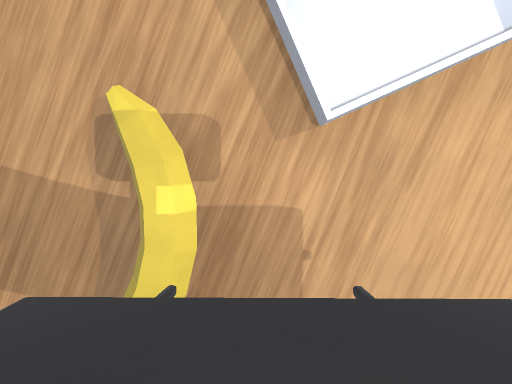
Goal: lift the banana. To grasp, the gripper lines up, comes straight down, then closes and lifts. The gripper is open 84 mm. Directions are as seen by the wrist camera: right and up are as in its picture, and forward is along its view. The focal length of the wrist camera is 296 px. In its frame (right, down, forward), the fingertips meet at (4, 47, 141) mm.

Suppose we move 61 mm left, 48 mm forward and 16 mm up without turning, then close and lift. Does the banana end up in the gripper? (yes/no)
yes

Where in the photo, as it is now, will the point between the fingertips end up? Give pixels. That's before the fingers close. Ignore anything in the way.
(166, 239)

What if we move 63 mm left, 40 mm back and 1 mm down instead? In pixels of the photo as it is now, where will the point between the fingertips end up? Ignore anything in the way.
(82, 331)
